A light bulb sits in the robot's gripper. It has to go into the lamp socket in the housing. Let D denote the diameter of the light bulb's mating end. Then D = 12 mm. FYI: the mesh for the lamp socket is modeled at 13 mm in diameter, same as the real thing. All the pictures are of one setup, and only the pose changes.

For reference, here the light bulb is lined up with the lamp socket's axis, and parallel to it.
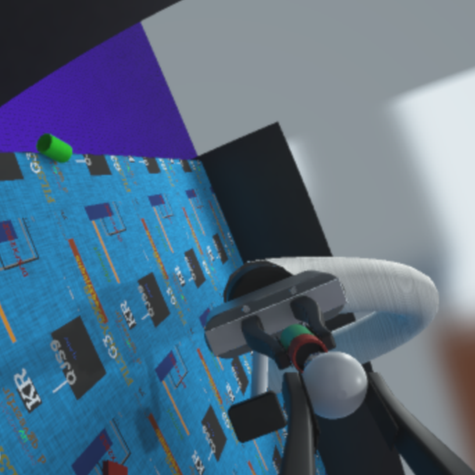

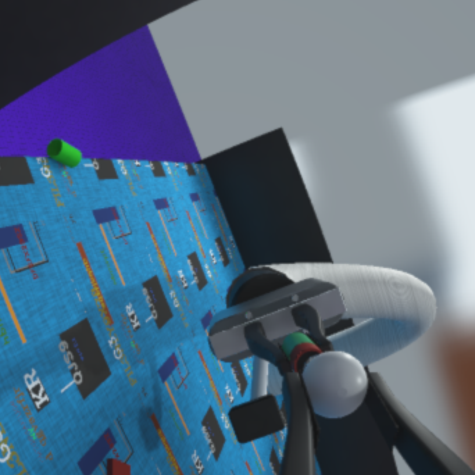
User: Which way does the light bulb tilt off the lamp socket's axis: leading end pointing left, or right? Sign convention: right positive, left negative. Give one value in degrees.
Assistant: 0

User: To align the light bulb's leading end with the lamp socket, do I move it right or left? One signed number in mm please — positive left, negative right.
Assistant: -2.6

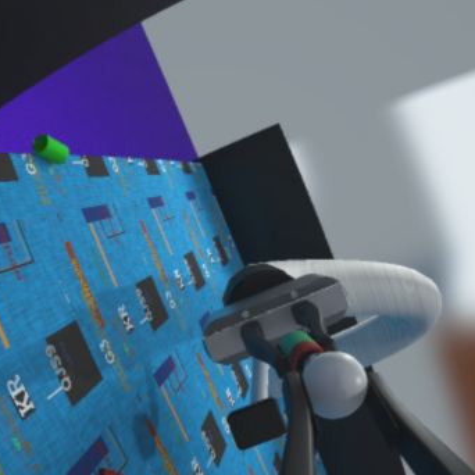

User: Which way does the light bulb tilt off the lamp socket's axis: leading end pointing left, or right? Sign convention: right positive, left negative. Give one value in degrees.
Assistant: 0

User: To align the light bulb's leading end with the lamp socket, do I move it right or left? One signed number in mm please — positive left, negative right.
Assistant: 1.2

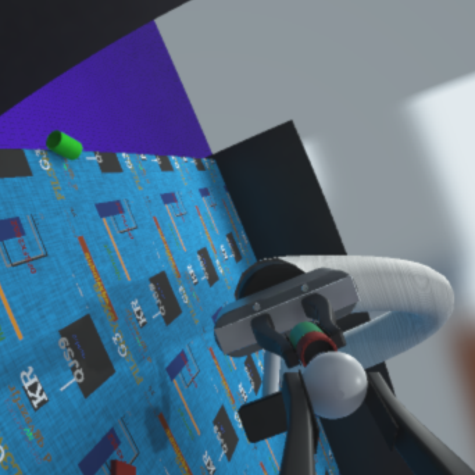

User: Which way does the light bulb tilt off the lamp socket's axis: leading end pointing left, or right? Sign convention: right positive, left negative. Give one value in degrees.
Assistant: 2

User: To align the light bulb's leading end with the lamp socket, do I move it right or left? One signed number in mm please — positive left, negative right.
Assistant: -0.1

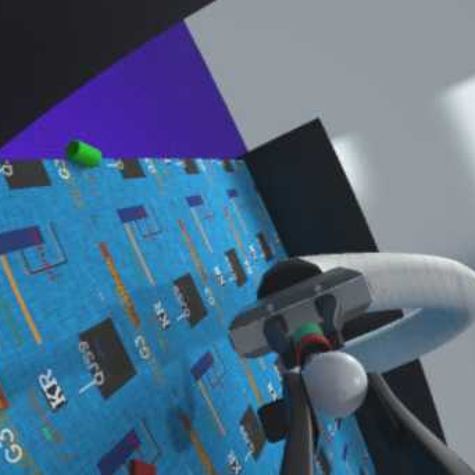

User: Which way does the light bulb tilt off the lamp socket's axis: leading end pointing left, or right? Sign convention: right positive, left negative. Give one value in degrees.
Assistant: -7

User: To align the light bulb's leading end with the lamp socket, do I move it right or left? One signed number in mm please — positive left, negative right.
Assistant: 0.6
